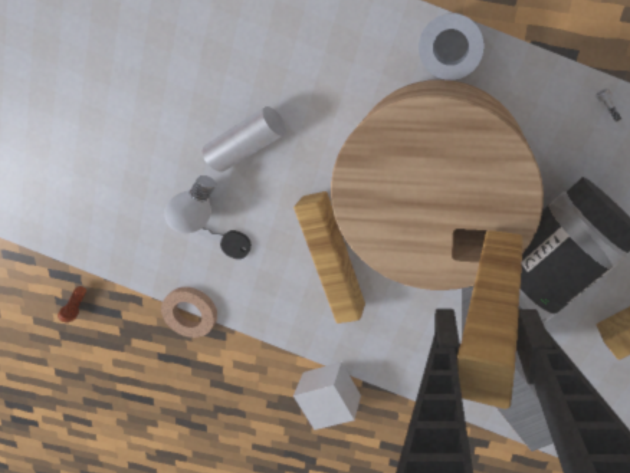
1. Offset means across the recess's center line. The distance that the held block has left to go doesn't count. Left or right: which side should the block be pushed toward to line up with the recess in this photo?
left
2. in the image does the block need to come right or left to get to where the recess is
left
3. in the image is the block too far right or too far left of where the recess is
too far right
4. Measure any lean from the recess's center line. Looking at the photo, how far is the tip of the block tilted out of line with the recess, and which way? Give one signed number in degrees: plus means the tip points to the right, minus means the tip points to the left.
9°
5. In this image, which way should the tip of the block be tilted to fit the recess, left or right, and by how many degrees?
Left, 9 degrees
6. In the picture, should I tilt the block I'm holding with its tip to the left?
Yes
